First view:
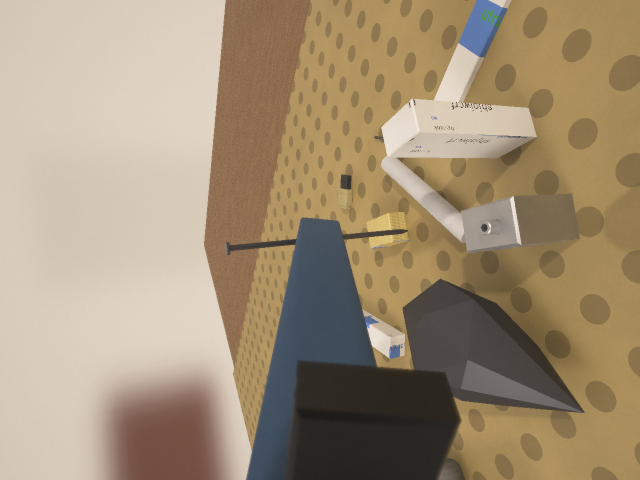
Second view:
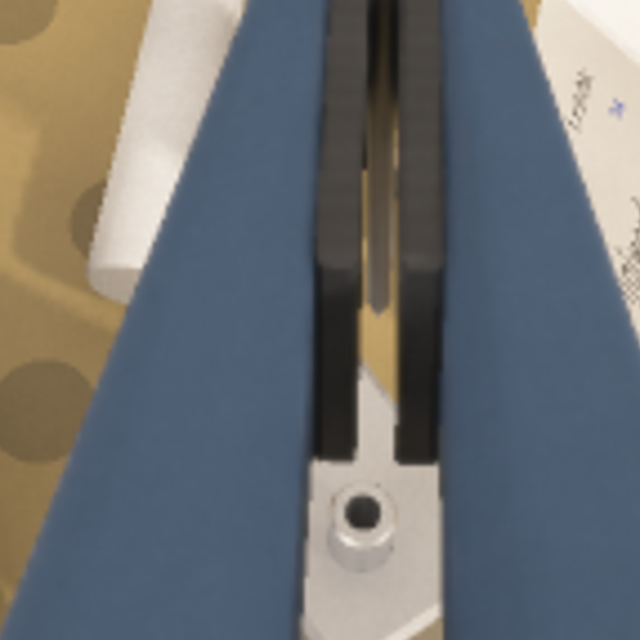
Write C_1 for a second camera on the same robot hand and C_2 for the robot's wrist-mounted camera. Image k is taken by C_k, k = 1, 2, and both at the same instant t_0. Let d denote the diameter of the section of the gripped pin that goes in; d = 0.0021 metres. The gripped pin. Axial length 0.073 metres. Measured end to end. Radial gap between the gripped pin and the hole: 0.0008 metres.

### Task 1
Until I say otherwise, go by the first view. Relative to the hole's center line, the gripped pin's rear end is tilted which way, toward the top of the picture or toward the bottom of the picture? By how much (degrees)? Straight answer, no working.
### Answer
1° down

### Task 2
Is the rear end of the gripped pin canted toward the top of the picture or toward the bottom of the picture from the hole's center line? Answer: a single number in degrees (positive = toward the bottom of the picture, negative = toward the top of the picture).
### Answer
1

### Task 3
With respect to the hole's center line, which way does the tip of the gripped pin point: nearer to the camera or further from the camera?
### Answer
Nearer

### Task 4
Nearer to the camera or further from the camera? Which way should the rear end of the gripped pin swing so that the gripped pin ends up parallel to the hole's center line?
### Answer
Nearer

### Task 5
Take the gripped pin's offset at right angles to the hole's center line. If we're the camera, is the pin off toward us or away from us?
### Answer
away from us

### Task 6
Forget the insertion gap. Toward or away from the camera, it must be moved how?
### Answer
Toward the camera
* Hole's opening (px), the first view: (484, 227)
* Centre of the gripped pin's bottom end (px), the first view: (408, 230)
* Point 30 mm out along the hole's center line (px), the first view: (428, 232)
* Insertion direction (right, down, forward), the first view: [0.91, -0.07, 0.41]
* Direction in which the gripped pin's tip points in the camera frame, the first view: [0.92, -0.09, 0.38]
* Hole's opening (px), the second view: (362, 512)
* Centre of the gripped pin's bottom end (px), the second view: (378, 315)
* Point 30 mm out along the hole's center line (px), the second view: (376, 387)
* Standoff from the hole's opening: 37.8 mm
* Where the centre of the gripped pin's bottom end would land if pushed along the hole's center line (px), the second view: (361, 483)
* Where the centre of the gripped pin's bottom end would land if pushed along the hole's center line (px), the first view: (479, 225)

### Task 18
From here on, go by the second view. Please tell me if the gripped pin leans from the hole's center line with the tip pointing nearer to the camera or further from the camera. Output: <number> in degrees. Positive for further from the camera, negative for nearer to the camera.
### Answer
-1
